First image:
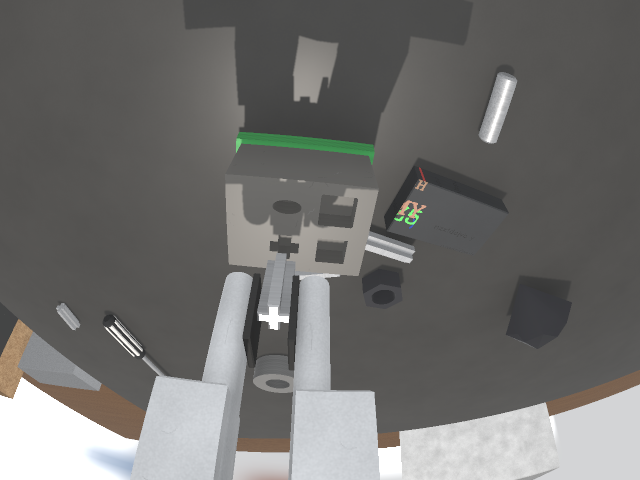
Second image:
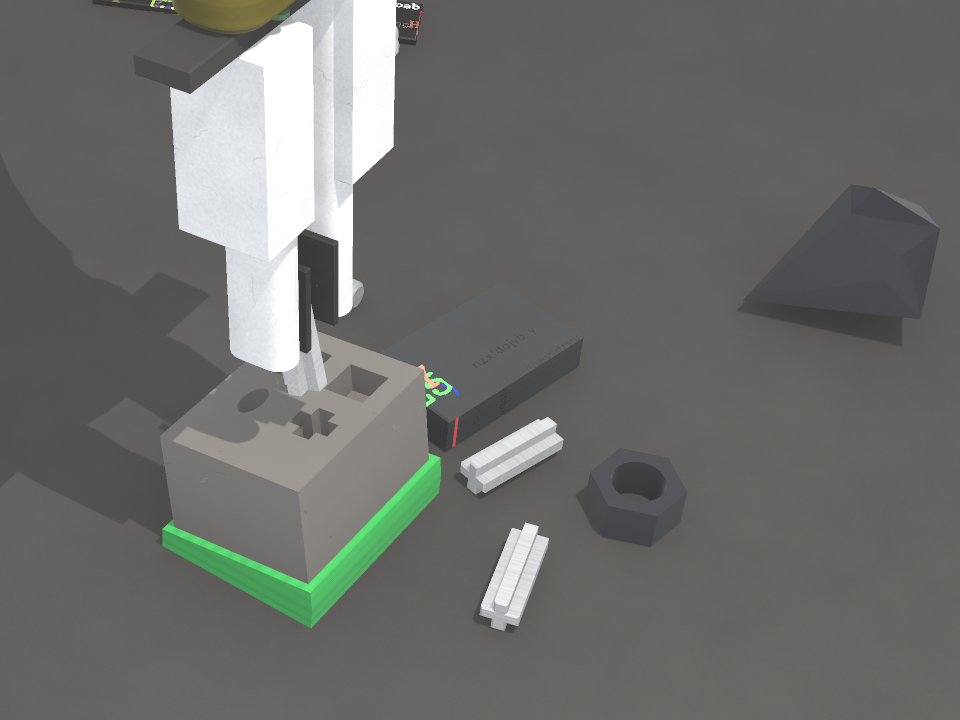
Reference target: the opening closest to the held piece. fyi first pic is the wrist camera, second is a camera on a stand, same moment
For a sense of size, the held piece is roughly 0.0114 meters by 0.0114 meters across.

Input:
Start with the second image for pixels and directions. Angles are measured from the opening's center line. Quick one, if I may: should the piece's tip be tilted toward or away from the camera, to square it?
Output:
Away
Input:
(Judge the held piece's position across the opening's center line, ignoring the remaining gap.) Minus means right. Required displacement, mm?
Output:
-1.0 mm
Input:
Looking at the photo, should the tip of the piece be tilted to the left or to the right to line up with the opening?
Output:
To the left.
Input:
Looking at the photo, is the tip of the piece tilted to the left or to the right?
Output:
To the right.
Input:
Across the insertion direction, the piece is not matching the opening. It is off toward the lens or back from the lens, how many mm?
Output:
Back from the lens, 0.7 mm.
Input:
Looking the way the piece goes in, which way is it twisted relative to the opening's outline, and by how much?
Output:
Counterclockwise, 3°
